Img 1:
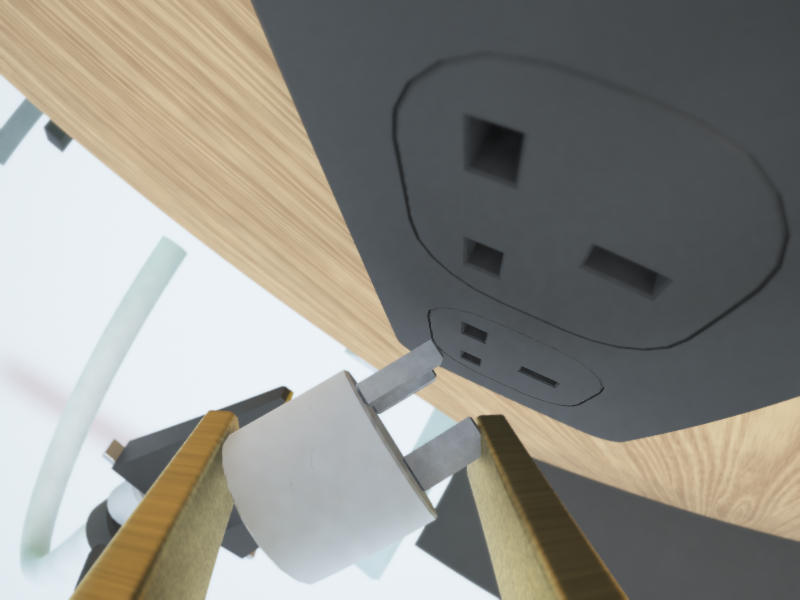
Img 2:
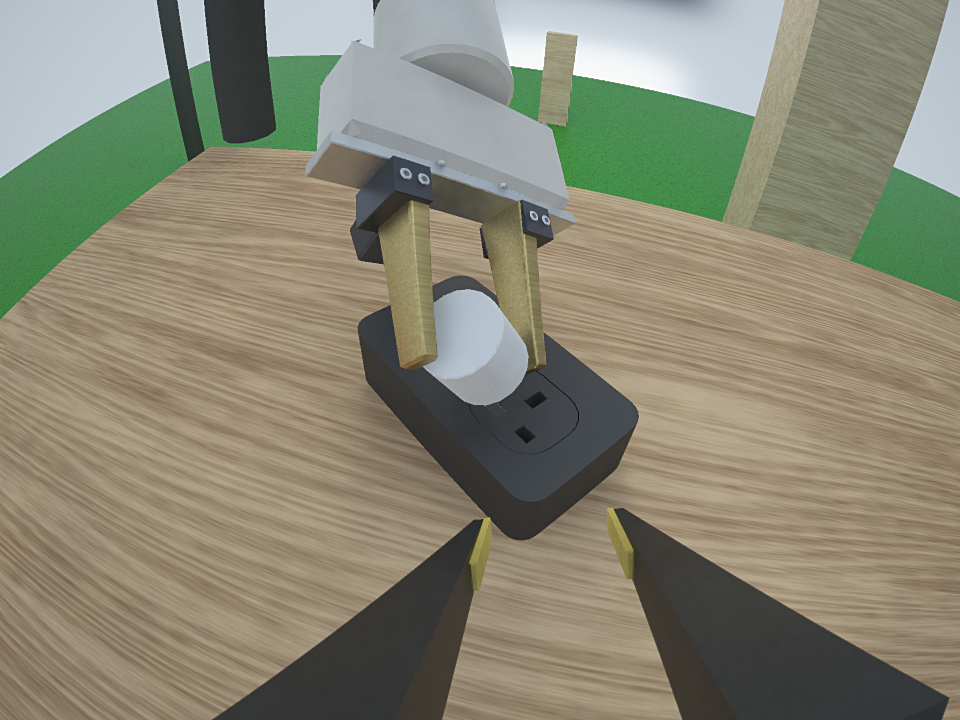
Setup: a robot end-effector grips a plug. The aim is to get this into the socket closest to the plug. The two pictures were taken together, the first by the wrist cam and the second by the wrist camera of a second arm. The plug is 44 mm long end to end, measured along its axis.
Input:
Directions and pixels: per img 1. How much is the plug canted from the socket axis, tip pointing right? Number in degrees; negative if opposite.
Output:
31
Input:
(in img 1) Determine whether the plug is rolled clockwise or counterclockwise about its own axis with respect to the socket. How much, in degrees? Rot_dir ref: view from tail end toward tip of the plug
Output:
clockwise, 6°
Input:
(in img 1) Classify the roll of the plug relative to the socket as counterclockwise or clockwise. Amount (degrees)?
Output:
clockwise, 6°
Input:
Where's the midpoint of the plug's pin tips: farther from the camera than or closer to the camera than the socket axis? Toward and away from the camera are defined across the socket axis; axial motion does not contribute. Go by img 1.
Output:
closer
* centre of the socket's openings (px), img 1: [509, 364]
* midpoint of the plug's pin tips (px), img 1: [460, 401]
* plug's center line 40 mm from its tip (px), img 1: [289, 500]
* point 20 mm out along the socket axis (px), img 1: [471, 443]
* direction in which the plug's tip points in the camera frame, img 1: [0.85, -0.50, 0.15]
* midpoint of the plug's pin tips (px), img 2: [500, 378]
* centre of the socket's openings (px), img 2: [523, 407]
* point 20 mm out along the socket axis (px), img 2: [528, 377]
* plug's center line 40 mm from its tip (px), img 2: [460, 336]
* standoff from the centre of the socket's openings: 14.0 mm
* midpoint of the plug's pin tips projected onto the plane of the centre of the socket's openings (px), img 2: [497, 399]
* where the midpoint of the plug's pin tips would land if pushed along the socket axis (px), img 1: [489, 340]
